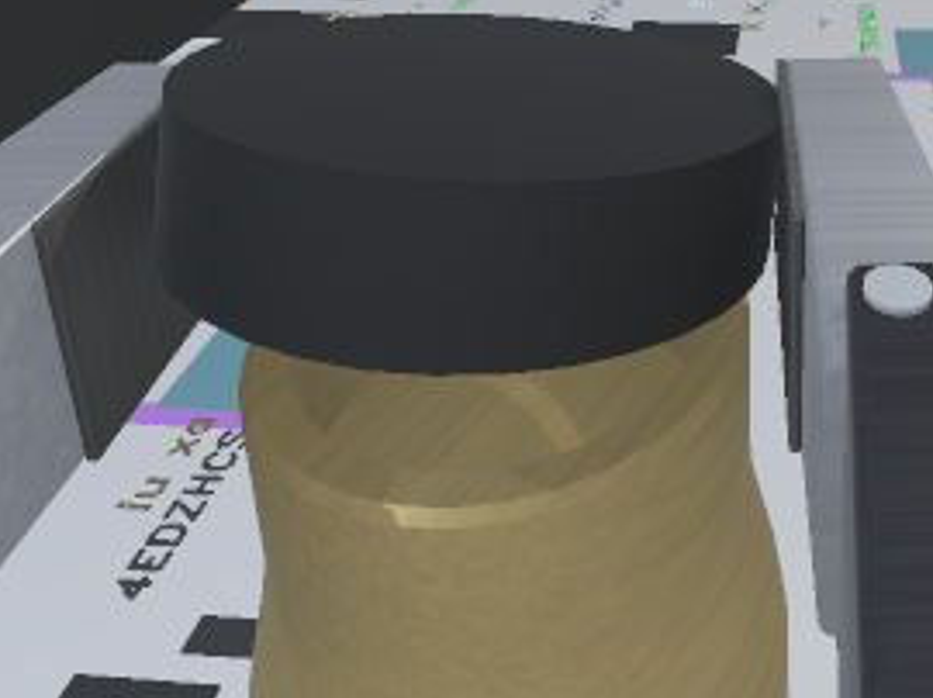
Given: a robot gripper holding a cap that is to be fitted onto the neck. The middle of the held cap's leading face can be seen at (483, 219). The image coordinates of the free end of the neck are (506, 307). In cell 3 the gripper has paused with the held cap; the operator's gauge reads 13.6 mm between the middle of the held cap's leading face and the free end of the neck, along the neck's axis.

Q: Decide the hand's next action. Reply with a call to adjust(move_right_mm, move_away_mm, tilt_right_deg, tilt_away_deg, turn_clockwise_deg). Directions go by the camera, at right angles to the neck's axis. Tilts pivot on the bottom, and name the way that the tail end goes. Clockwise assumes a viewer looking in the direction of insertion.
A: adjust(1.5, 3.6, -9, -10, 0)
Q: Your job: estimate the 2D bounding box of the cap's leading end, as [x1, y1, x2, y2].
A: [153, 128, 768, 377]
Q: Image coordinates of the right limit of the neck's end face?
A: (731, 267)
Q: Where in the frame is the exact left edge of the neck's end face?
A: (252, 353)
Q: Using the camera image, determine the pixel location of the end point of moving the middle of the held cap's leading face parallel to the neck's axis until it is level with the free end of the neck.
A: (493, 332)
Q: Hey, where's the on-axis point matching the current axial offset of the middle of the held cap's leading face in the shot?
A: (497, 197)
